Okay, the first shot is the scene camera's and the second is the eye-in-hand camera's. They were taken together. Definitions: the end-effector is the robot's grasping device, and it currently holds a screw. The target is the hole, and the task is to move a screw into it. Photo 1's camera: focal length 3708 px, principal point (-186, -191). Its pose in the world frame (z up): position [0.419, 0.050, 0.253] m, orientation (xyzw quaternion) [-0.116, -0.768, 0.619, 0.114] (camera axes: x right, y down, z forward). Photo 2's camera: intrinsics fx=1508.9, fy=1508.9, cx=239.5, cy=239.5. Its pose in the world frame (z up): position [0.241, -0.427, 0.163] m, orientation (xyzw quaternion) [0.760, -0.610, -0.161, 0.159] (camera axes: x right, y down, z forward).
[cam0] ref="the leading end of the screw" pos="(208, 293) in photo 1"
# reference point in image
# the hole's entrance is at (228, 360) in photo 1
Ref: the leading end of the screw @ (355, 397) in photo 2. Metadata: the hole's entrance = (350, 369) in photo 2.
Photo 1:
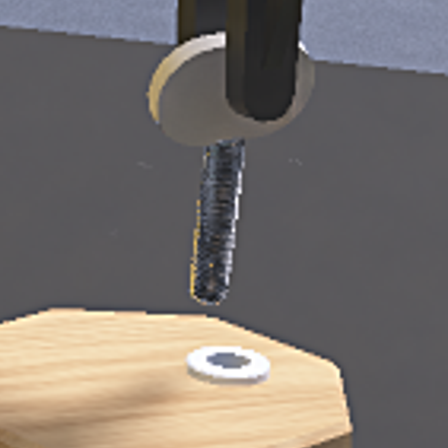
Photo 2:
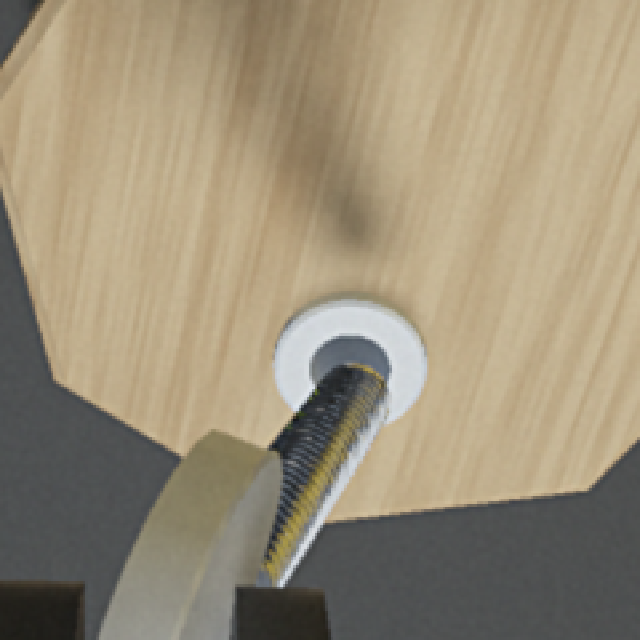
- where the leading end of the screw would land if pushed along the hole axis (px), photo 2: (353, 323)
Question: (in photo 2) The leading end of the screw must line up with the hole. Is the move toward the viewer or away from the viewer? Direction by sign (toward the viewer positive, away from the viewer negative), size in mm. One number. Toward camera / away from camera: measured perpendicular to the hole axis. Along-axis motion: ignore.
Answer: -4.5
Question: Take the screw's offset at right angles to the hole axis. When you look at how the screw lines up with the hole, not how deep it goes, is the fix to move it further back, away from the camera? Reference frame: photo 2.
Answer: Yes
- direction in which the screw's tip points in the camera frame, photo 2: [0.32, -0.27, 0.91]
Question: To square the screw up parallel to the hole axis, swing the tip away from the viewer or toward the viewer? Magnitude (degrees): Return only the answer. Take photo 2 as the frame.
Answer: 10° toward
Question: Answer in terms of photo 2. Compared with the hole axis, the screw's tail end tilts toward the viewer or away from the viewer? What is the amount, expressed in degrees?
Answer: 10° toward
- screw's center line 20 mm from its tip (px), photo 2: (276, 508)
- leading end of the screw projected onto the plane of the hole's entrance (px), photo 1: (204, 364)
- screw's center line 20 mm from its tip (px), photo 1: (220, 187)
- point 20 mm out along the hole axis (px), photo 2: (354, 510)
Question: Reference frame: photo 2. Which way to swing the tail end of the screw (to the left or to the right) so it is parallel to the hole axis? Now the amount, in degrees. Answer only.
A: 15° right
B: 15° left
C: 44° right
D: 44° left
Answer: A
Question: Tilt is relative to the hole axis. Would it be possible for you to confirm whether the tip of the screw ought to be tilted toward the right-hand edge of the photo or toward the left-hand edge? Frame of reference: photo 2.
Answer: It ought to be tilted toward the left-hand edge.
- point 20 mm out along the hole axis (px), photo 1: (235, 237)
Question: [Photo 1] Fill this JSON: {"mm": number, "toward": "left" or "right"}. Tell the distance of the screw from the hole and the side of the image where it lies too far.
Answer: {"mm": 3.6, "toward": "left"}
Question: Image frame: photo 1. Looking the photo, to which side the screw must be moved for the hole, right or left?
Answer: Right
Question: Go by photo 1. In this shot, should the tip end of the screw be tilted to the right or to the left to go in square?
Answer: It should be tilted to the right.
